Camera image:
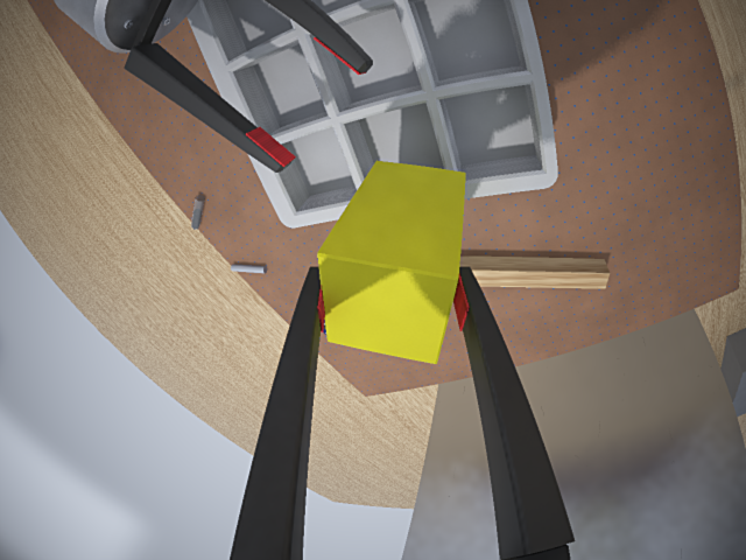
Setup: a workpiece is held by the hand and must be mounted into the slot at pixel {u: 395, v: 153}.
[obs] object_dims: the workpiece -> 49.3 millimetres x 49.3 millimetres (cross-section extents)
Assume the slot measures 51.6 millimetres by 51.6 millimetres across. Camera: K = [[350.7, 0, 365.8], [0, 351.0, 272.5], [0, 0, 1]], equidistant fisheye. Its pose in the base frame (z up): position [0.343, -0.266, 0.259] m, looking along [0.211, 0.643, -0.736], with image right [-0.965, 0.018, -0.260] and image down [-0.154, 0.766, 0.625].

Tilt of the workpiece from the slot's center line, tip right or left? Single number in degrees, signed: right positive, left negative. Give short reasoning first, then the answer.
Tip at (417, 204)
50 mm back along its center line: (402, 254)
If it were straight, that would be at (402, 254)
The difference has a component of 0.0 px left
At about 2.15 px/mm, that's 0.0 / 2.15 = 0.0 mm
Its rear end leans asin(0.0 / 50) = 0° that way
Answer: 0
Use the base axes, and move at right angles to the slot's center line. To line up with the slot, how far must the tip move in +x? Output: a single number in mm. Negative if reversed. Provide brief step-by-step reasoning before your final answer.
Move right ≈ -23.2 mm, along [-0.95, 0.31, 0.00]
Move away from the camera ≈ -16.5 mm, along [0.31, 0.95, 0.00]
x: -23.2 × -0.95 + -16.5 × 0.31 = 16.9 mm
Answer: 16.9
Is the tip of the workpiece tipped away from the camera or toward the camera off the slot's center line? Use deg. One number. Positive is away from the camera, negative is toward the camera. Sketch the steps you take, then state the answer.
If it were straight, the workpiece would be seen about 29° from end-on
It's seen about 29° from end-on
Its rear end leans 29 - 29 = 0°
Answer: 0
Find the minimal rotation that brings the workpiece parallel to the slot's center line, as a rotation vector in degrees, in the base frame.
[0, 0, 0]
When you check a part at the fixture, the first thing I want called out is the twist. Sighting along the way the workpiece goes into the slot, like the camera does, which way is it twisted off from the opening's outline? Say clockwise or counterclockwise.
clockwise
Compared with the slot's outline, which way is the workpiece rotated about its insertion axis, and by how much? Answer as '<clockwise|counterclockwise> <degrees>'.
clockwise 20
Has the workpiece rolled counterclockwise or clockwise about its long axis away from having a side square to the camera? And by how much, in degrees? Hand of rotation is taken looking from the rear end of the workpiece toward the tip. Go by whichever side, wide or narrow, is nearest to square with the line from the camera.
10° counterclockwise
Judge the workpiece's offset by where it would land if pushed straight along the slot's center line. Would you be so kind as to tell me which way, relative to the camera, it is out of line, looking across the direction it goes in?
Away from the camera
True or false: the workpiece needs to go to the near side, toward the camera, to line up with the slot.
True
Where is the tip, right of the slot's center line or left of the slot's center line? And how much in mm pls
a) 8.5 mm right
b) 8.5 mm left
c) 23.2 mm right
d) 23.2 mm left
c
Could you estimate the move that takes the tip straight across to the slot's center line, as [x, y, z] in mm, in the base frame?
[17.1, -22.9, 0.0]
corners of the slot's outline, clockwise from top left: (342, 124), (425, 103), (447, 184), (370, 197)
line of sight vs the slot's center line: 23°
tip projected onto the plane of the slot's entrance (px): (421, 190)
